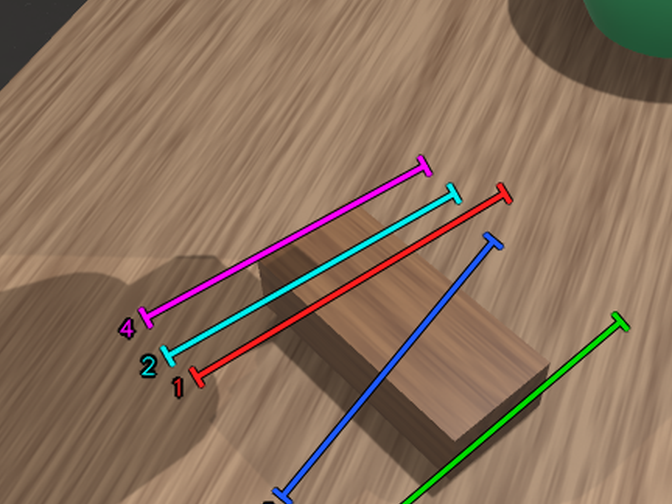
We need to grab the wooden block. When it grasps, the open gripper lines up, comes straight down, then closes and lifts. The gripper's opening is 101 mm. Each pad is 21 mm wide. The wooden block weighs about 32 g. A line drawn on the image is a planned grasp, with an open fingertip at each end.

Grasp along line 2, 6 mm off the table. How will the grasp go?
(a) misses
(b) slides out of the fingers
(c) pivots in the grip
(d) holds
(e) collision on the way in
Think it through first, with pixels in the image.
Open fingertips: [167, 356] and [454, 193]
Way in: clear.
The fingers overlap it by 14 mm from their tips.
Width at the pads: 34 mm
Once gripped, the pads press on it head-on.
Weight: about 32 g
Center of mass: [397, 331], 33 mm horizontally from the middle of where it's gripped
The pads can hold that.
Answer: d
